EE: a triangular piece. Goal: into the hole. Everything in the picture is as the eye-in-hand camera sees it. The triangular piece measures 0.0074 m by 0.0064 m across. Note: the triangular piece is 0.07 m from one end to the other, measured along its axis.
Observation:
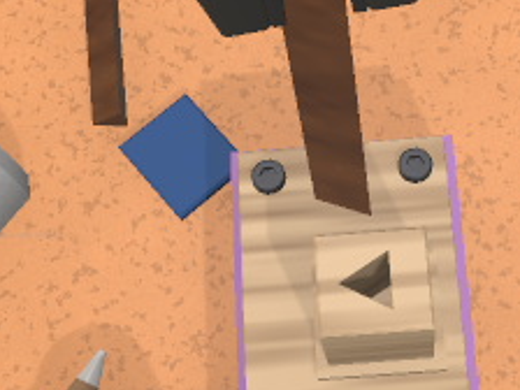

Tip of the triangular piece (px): [349, 192]
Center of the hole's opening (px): [373, 280]
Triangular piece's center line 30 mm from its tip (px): [328, 49]
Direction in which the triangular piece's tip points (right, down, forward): [0.08, 0.55, 0.83]
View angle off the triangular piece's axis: 30 degrees
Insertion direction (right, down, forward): [0.06, 0.38, 0.92]

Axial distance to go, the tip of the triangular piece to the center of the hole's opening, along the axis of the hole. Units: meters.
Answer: Hard to tell from nearly end-on: probably 0.025 to 0.046 m. A look from the side would help.
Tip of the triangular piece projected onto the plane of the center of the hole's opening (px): [362, 275]

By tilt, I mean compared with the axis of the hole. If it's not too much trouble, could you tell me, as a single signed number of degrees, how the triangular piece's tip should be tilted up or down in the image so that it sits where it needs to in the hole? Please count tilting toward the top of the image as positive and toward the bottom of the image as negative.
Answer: +11°

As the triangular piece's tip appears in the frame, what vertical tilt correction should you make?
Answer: Tip tilted up

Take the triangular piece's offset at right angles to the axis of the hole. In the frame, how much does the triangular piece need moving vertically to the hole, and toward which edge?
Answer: 1 mm, toward the bottom edge

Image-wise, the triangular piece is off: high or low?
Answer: High

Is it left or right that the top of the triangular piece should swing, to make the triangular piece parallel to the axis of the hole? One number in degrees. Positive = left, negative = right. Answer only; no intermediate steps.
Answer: -1
